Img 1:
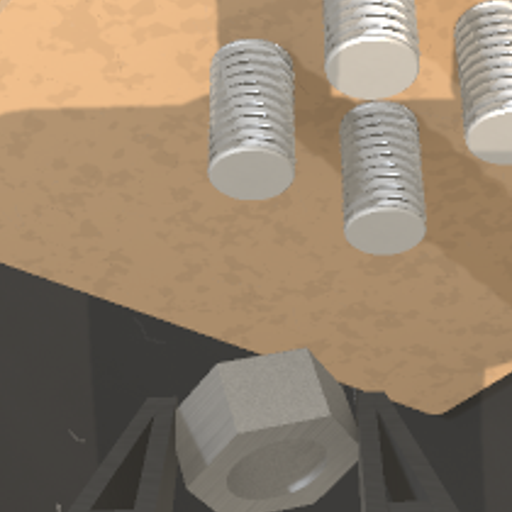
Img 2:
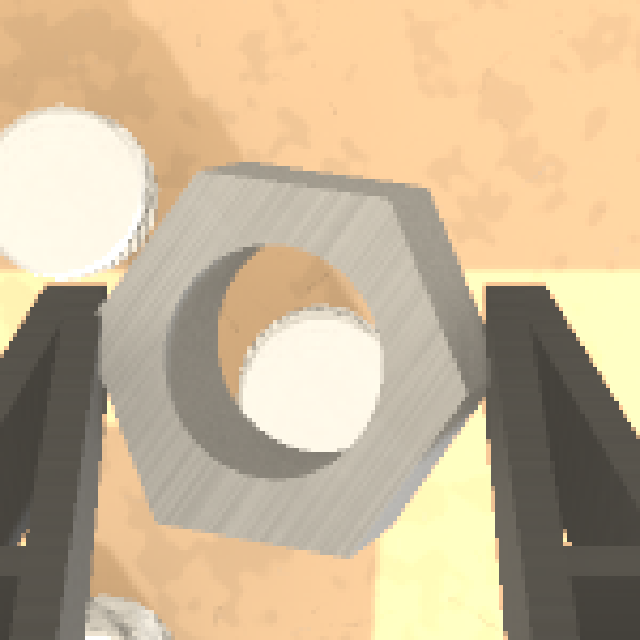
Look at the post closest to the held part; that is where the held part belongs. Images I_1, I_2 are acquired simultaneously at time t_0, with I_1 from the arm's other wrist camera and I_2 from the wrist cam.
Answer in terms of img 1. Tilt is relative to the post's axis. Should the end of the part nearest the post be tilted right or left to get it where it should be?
right
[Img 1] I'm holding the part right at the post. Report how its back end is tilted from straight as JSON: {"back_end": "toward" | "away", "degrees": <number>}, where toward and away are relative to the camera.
{"back_end": "toward", "degrees": 5}
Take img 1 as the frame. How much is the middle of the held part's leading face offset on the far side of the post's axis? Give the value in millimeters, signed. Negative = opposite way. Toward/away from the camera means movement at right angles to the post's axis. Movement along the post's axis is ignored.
5.0
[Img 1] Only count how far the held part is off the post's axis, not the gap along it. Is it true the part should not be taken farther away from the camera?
Yes
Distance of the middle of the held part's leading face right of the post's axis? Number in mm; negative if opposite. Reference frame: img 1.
0.6
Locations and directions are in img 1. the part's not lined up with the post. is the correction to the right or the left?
to the left
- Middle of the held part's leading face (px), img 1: x=255, y=400
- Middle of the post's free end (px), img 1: x=251, y=176
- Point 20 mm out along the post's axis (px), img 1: x=251, y=303
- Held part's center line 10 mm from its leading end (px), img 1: x=277, y=468
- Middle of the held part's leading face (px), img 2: x=319, y=340
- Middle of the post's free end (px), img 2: x=321, y=401
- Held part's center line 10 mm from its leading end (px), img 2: x=273, y=360
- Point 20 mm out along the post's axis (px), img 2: x=324, y=419
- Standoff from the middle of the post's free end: 31.0 mm
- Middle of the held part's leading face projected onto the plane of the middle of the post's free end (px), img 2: x=316, y=324
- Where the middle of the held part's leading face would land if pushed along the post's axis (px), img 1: x=256, y=198
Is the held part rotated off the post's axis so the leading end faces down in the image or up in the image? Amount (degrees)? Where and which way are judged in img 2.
Up, 4°
